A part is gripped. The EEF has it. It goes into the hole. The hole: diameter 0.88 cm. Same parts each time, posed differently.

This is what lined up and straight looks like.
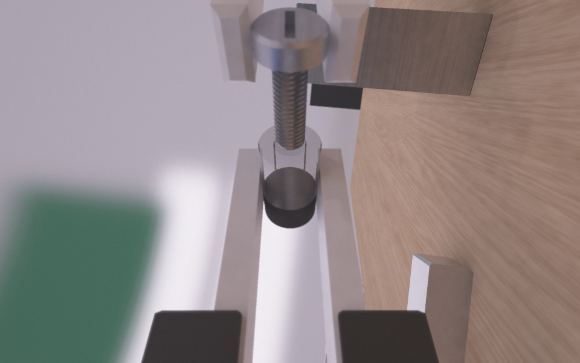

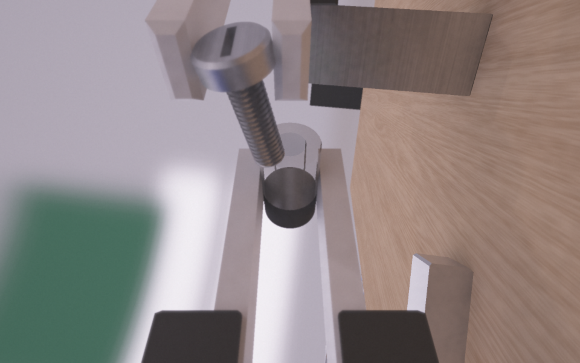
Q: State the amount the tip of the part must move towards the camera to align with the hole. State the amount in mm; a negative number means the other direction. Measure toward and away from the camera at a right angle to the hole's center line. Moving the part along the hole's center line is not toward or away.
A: -6
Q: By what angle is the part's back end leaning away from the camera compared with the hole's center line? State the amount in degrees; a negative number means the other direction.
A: 1
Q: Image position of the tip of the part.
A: (269, 156)
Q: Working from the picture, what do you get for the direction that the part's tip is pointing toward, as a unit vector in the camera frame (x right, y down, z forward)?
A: [0.20, 0.62, 0.76]
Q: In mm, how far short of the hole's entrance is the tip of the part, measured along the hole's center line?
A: 2 mm
